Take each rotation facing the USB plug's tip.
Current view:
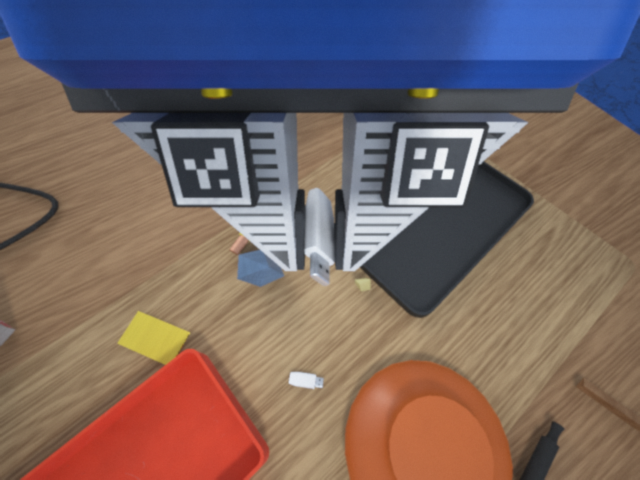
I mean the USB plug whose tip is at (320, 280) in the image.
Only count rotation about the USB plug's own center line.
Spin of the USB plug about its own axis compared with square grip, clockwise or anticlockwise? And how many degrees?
30 degrees anticlockwise
